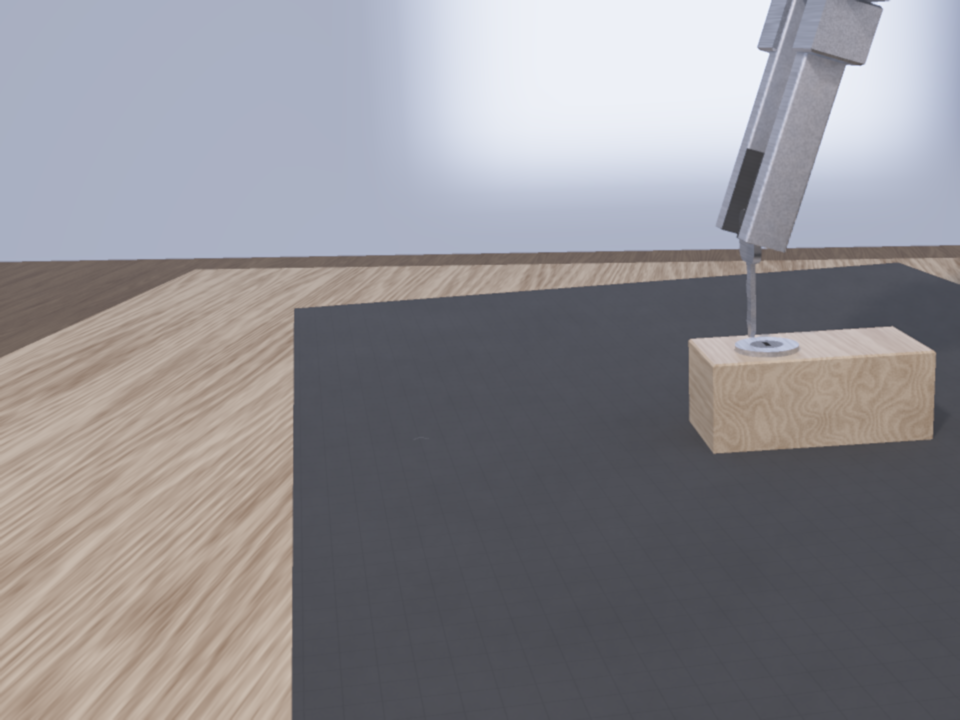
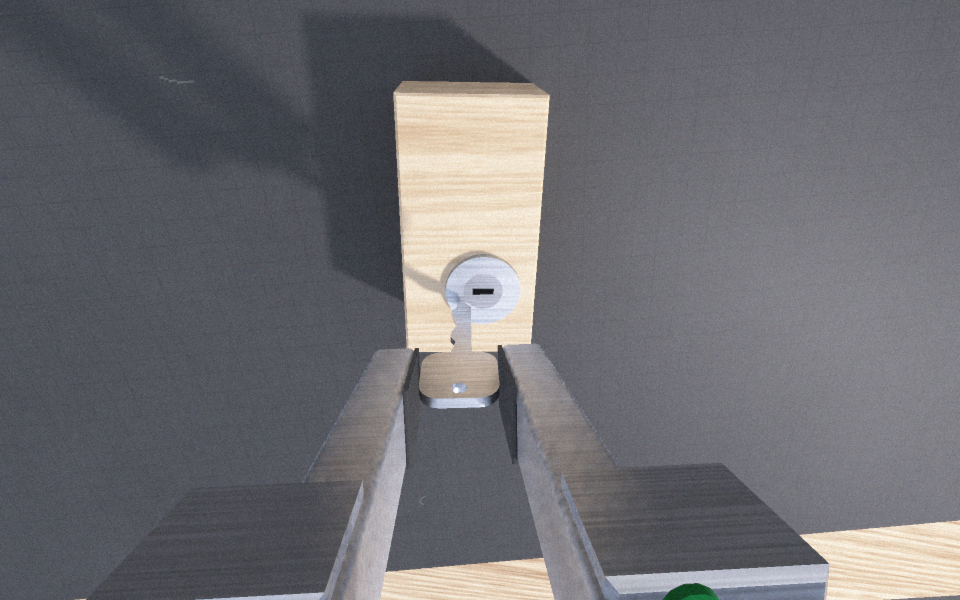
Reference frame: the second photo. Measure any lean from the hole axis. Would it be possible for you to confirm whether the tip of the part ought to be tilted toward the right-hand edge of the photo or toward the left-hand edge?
It ought to be tilted toward the left-hand edge.
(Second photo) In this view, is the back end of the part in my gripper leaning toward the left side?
Yes
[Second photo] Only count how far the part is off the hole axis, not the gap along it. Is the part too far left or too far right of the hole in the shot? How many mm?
Left, 7.6 mm
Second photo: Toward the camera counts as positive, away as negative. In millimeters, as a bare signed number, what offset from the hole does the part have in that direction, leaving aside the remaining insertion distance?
-3.4
